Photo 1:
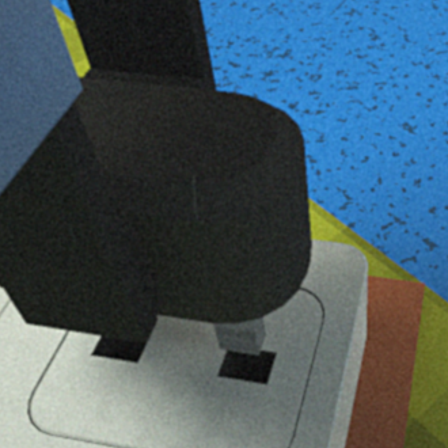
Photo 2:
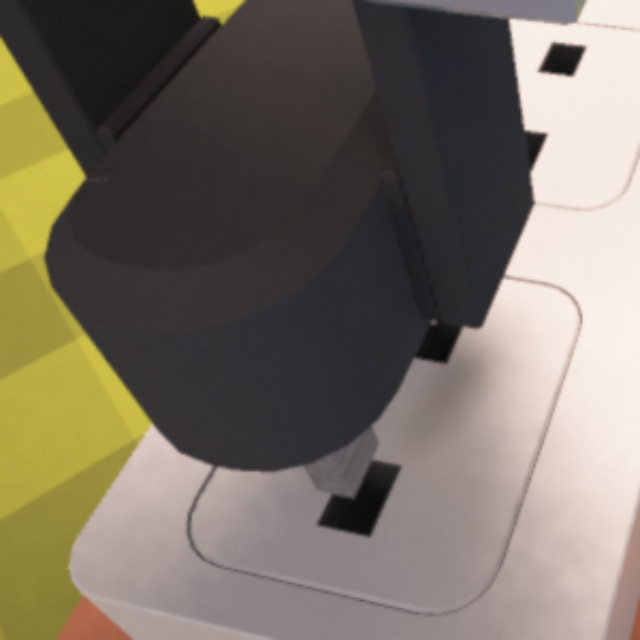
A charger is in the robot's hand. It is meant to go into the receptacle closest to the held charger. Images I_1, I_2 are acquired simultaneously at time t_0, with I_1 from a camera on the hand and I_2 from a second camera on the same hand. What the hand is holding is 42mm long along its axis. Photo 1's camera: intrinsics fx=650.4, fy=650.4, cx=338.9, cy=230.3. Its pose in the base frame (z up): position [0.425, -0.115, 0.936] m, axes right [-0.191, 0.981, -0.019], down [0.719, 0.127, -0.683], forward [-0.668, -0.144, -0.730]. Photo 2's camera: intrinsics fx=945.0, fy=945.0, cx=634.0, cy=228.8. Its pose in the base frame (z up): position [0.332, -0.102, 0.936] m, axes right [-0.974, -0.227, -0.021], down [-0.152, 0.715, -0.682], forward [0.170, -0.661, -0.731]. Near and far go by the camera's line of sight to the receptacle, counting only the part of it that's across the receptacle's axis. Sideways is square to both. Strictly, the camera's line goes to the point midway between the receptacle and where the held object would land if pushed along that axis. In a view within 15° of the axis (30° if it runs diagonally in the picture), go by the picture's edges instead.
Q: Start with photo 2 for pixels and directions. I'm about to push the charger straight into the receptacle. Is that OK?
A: Yes. It's lined up and straight, so guide it straight in.

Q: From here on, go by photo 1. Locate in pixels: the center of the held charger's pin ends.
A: (177, 332)

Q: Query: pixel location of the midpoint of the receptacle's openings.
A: (183, 354)

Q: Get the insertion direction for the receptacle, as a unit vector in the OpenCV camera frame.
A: [0.02, 0.68, 0.73]

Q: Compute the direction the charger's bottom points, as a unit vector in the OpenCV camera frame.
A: [0.02, 0.68, 0.73]

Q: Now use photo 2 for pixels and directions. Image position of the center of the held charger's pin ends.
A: (392, 380)

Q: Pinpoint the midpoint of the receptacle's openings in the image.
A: (400, 408)

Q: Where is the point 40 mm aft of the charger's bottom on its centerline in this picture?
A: (287, 93)

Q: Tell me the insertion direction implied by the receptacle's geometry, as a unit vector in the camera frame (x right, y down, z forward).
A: [0.02, 0.68, 0.73]

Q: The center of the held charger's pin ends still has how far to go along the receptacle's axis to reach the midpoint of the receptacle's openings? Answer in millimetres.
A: 5.8 mm

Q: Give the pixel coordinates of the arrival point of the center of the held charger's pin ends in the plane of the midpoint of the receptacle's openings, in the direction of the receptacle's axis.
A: (403, 408)

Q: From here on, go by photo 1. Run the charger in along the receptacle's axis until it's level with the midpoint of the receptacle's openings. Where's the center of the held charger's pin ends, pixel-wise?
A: (184, 352)
